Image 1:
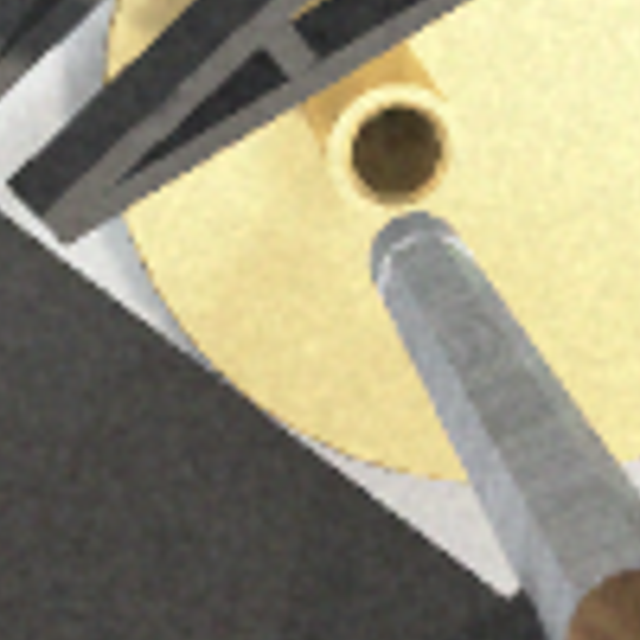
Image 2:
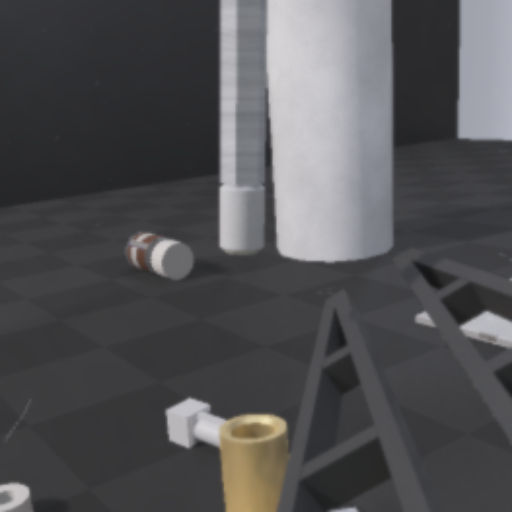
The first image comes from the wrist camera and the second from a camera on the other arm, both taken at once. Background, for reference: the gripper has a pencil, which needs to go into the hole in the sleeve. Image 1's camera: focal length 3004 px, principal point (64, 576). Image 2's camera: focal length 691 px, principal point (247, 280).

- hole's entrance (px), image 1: (396, 153)
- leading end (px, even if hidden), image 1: (415, 257)
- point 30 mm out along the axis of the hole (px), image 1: (437, 230)
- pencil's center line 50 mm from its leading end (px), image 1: (484, 374)
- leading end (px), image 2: (241, 251)
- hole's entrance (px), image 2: (252, 427)
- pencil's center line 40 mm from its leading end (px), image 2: (244, 24)
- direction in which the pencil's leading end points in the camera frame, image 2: [-0.01, 0.97, 0.24]
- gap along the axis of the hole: 3.40 cm
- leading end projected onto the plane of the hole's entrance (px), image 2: (255, 421)
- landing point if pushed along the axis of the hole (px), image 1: (371, 167)
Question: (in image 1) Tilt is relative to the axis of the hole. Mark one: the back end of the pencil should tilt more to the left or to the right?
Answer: right
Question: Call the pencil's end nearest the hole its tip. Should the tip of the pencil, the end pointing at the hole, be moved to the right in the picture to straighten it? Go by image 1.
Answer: No
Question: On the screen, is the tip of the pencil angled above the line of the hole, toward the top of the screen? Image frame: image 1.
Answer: No
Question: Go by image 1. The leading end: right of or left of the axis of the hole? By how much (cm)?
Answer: left, 0.24 cm
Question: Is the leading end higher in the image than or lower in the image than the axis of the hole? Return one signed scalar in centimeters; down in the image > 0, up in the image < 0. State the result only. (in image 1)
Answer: +0.13
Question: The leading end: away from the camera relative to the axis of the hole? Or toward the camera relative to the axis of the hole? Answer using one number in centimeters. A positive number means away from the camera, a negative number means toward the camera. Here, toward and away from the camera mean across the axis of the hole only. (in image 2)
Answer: +0.27
